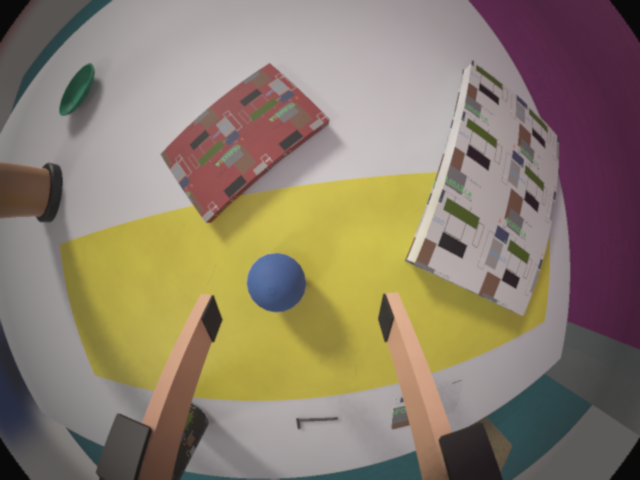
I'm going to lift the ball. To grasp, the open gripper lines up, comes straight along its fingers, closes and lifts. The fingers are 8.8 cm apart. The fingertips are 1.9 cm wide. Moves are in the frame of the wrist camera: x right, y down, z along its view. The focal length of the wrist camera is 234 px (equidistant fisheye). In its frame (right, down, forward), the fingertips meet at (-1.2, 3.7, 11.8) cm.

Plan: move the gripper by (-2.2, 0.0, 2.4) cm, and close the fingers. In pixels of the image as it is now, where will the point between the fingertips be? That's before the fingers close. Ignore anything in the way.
(266, 298)

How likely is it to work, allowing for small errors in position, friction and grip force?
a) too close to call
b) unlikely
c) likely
b
